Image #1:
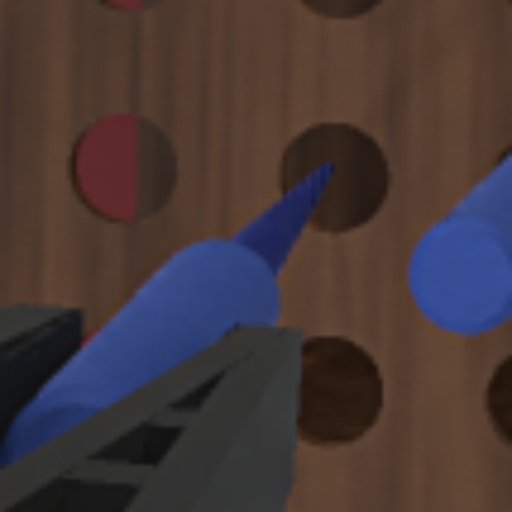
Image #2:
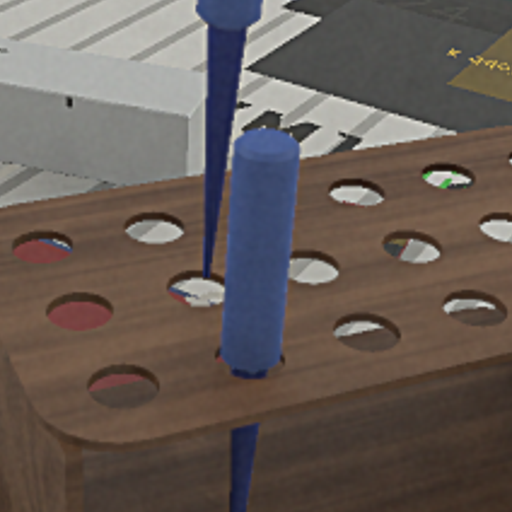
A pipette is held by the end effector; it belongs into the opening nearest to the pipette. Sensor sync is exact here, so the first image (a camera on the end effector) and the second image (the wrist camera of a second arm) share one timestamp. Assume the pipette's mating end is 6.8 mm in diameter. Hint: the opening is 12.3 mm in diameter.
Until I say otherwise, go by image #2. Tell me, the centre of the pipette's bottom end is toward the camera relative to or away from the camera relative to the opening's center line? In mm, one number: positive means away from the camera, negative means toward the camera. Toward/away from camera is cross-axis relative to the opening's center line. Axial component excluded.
1
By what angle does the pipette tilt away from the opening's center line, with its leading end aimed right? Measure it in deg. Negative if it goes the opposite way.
-1
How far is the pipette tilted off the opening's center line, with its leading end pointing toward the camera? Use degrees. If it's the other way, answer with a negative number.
-6
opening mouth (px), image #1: (334, 178)
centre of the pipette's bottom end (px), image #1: (328, 168)
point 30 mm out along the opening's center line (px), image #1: (250, 236)
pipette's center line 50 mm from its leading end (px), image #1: (229, 287)
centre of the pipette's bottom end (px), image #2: (206, 275)
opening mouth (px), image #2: (198, 287)
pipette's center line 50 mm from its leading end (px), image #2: (226, 38)
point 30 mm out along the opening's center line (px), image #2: (205, 146)
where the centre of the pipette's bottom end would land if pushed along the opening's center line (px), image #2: (205, 286)
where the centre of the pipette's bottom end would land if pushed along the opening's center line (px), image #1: (334, 164)
